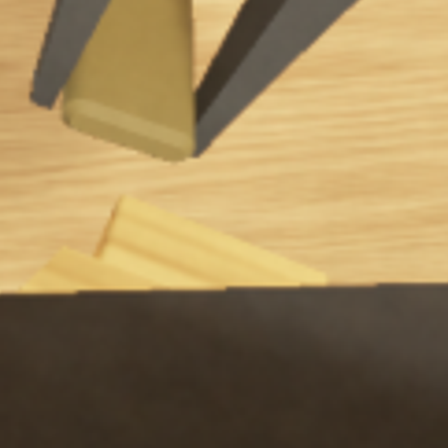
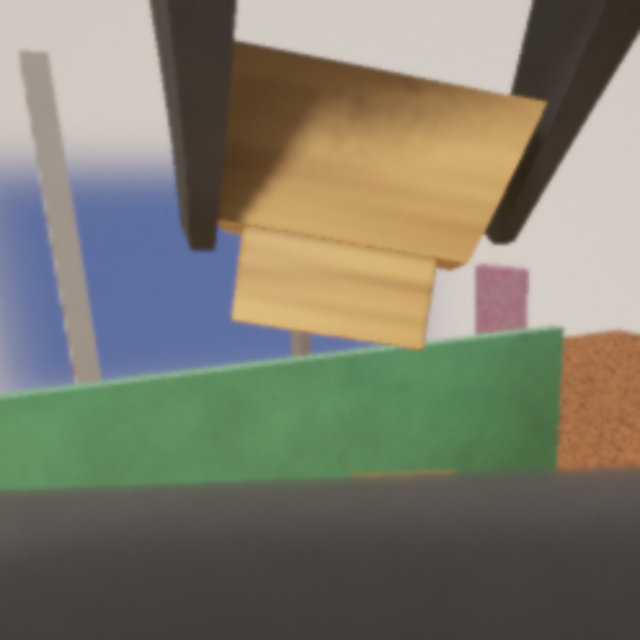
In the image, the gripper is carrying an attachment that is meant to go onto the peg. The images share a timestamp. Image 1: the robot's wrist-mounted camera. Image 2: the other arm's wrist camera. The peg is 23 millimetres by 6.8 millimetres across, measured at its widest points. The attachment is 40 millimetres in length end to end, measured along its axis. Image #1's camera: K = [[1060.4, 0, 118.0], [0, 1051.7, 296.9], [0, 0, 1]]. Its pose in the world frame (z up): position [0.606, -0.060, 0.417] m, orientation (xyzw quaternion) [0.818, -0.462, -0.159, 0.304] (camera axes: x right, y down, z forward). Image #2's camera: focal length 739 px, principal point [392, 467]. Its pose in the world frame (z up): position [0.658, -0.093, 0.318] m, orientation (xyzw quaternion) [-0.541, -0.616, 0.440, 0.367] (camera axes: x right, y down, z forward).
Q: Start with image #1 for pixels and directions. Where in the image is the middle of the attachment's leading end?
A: [206, 269]

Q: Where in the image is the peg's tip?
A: [128, 138]

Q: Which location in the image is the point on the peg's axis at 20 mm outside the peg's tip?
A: [123, 228]

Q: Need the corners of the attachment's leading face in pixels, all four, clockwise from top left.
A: [120, 191], [330, 274], [283, 340], [88, 264]

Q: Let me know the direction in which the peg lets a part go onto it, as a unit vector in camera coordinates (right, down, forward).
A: [0.04, -0.77, 0.64]

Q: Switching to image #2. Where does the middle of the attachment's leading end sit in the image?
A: [328, 335]

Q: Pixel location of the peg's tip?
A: [403, 473]

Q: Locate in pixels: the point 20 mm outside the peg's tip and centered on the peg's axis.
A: [399, 364]

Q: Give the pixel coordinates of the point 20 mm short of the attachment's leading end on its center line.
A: [345, 217]

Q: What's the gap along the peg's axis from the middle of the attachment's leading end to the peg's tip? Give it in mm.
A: 25.5 mm

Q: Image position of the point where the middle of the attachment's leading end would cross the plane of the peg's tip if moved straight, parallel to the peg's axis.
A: [336, 478]

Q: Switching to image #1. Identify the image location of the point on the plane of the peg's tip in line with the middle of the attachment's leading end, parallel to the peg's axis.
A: [203, 151]

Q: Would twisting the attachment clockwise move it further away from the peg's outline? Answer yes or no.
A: No

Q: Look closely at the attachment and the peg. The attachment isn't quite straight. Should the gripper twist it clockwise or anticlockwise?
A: clockwise

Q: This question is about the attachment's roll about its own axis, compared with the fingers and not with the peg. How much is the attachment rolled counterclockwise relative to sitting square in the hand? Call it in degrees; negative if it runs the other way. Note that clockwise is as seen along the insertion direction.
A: -20

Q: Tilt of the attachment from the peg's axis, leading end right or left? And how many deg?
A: 10 degrees right

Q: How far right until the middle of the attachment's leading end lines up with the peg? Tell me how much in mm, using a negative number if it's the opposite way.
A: -12.2

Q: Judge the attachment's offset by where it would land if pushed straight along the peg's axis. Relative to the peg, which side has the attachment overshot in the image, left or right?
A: Right

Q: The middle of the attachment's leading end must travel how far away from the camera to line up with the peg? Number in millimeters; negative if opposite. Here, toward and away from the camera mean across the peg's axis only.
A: -2.7

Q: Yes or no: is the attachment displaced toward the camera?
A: No

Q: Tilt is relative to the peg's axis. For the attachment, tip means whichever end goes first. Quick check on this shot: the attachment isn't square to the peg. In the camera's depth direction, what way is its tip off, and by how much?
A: Away from the camera, 5°

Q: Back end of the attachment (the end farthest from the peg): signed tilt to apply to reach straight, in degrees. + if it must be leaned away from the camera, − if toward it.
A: 5°
